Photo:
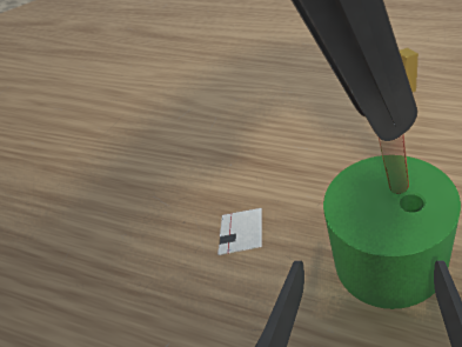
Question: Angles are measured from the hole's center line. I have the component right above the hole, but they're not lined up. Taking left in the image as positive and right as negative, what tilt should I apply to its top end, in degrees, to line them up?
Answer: -4°

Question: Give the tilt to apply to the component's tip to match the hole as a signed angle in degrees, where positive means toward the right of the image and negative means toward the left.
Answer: -4°

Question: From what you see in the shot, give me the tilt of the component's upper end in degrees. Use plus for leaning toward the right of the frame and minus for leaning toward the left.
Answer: -4°

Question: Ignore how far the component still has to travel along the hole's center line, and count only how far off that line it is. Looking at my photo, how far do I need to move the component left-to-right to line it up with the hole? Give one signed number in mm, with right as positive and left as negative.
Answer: +8.1 mm

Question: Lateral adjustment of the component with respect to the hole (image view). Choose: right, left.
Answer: Right

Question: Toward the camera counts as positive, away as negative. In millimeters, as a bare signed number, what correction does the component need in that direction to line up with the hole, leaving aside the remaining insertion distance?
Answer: 9.1

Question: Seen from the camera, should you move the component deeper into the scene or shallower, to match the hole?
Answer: Shallower

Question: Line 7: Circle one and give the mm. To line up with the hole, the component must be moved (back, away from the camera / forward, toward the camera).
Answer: Forward, toward the camera, 9.1 mm

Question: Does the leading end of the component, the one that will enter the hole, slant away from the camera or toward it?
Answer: away

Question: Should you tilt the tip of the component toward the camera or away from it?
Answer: toward
